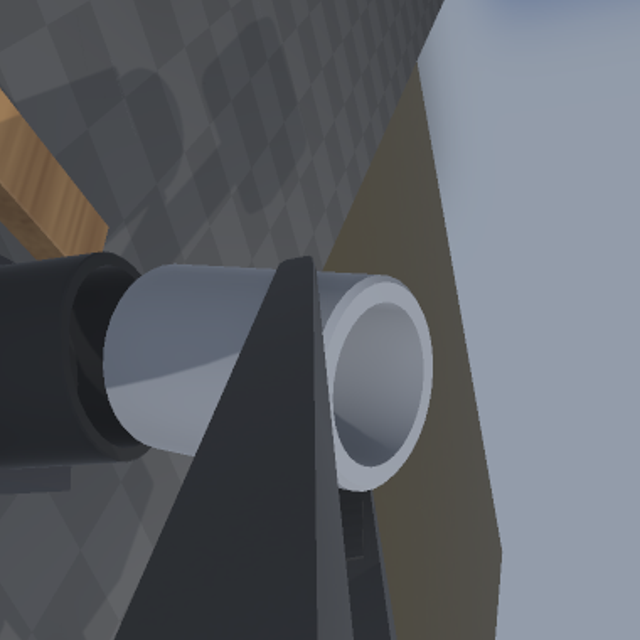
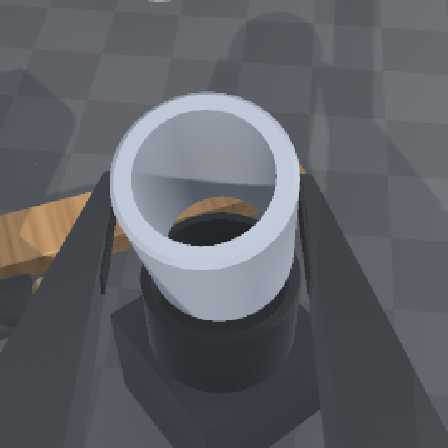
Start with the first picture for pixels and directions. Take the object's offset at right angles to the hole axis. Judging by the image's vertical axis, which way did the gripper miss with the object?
Down
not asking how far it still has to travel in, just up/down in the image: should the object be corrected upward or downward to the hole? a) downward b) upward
b
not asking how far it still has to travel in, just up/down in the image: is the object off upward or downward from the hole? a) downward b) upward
a
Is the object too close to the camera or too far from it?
Too close
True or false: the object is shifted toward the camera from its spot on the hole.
True
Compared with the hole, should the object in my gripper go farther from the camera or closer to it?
It should go farther from the camera.
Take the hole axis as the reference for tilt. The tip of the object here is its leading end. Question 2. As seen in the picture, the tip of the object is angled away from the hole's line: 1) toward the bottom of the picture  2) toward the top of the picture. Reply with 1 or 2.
2
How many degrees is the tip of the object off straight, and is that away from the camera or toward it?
19°, away from the camera
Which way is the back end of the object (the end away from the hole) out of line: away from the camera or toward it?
Toward it
